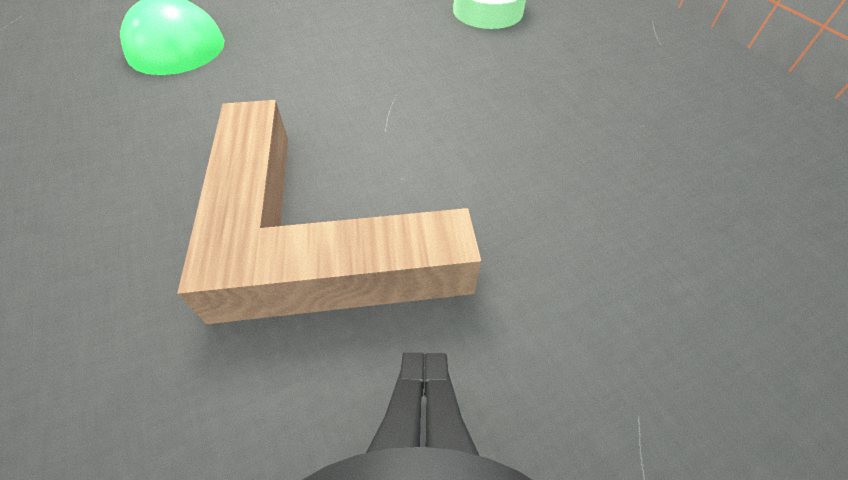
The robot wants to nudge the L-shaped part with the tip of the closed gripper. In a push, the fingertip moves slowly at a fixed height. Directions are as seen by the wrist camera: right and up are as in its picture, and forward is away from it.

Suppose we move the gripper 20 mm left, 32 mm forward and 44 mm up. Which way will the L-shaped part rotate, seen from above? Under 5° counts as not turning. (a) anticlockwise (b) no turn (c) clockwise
a

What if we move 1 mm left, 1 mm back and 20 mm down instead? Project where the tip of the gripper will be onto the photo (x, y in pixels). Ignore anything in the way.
(423, 413)
